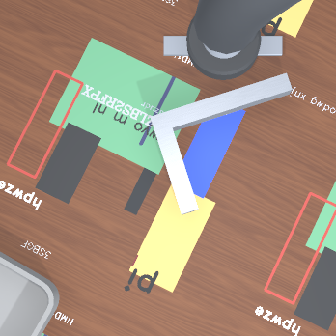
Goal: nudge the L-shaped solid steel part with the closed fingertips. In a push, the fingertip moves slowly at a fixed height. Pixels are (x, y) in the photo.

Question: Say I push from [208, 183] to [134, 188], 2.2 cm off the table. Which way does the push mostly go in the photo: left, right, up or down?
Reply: left

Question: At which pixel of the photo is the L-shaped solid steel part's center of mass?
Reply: [204, 129]

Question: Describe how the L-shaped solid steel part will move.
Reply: It slides, and turns clockwise by about 35° (seen from above).
